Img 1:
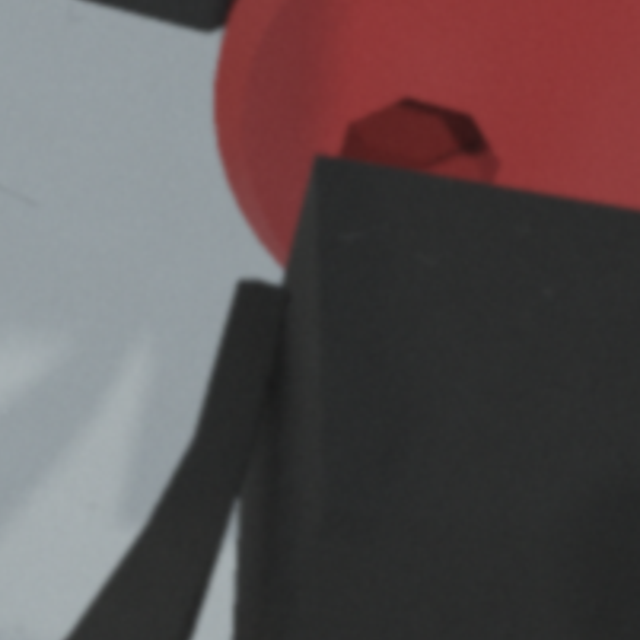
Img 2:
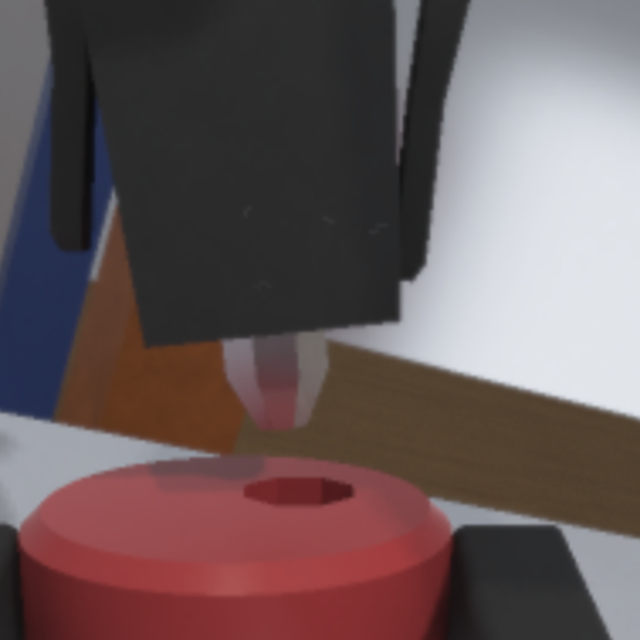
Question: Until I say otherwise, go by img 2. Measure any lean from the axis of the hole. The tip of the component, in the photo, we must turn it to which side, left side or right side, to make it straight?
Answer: left
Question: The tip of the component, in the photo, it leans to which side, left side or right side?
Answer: right
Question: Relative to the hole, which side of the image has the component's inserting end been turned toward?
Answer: Right
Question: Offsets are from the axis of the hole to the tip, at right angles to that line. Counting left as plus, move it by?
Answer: -1.8 mm
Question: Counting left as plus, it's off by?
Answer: 1.8 mm
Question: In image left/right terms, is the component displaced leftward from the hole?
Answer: Yes
